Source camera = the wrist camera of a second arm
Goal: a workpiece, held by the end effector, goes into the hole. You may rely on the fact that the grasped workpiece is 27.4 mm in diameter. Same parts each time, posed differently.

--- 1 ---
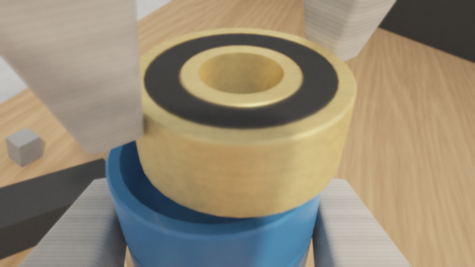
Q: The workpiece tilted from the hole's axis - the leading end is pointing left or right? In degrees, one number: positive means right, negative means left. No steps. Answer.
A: -1

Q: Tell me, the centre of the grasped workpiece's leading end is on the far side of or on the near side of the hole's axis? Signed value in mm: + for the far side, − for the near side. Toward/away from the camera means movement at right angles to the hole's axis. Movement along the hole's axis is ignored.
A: -1.7

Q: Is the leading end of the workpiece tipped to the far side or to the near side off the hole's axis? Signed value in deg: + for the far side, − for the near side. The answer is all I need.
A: 0
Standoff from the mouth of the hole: 2.9 mm

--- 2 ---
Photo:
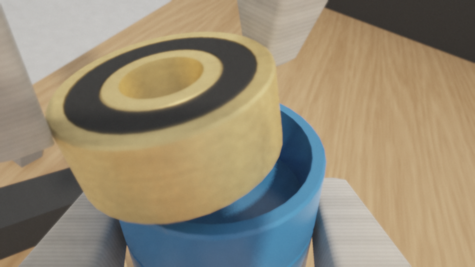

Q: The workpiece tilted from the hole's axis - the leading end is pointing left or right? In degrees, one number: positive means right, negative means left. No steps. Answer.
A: 8

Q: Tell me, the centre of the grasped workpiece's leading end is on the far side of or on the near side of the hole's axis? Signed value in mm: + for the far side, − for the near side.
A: -2.0

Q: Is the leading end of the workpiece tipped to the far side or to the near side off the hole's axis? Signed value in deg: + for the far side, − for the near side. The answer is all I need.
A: -3
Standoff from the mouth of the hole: 2.8 mm
